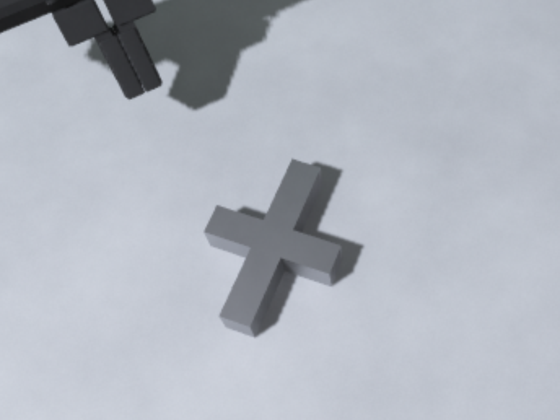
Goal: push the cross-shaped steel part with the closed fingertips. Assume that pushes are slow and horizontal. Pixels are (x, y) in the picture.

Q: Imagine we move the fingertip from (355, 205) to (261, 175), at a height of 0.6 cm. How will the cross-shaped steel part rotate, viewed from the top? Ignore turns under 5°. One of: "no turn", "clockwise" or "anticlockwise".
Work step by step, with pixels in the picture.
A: In the picture, it goes mostly left.
The center of mass is at (274, 245).
The push's line passes above the center of mass.
Pushing left, above the center of mass, turns it counterclockwise.
Answer: anticlockwise
